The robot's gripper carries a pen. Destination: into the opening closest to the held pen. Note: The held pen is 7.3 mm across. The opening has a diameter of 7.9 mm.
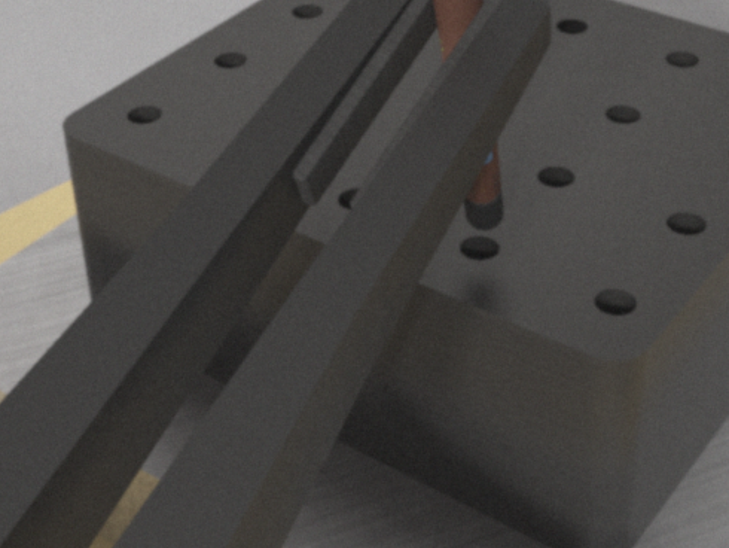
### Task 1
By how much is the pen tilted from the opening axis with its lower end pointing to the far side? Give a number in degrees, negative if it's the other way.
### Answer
30
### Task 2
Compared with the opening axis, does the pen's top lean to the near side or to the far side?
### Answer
Near side
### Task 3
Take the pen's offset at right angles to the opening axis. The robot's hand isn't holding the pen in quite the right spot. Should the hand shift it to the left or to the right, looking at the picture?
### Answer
It should shift it to the left.
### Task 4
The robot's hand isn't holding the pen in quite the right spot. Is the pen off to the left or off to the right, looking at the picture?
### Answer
It's off to the right.
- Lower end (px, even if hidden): (484, 215)
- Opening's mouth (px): (479, 248)
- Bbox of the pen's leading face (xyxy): [471, 202, 498, 227]
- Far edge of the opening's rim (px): (479, 236)
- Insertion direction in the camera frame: [0.02, 0.85, 0.53]
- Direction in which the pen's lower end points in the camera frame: [0.11, 0.47, 0.88]
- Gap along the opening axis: 7.9 mm
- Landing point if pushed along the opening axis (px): (484, 248)
